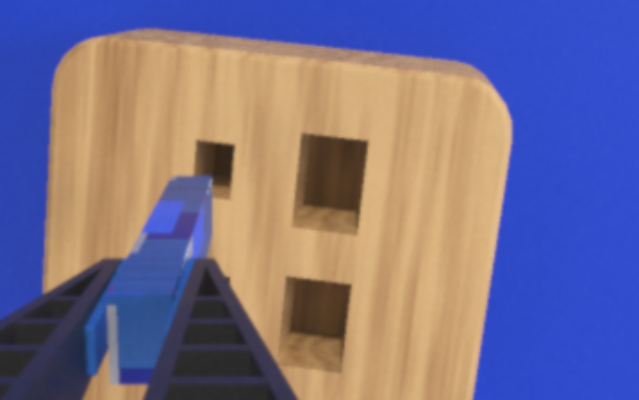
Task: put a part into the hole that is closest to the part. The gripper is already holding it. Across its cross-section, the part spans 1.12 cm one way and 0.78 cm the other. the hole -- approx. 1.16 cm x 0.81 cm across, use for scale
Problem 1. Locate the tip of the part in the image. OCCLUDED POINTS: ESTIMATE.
(192, 205)
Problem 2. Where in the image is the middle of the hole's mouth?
(212, 170)
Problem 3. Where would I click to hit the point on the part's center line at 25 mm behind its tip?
(181, 232)
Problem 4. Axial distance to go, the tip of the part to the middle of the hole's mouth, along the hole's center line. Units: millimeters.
Hard to tell from nearly end-on: about 0 to 21 mm. A look from the side would settle it.
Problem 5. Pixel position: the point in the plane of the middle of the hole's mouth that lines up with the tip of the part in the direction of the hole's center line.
(206, 190)
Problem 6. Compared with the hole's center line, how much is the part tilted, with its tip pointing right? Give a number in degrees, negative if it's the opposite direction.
-7
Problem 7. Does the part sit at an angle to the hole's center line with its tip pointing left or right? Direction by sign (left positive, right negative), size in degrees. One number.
+7
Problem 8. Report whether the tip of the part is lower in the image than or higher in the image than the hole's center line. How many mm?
4 mm lower
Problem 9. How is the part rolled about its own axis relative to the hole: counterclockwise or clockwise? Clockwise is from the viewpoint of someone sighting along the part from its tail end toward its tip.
counterclockwise
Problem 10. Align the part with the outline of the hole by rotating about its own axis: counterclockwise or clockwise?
clockwise
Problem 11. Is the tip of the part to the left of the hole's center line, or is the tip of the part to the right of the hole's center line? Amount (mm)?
1 mm left
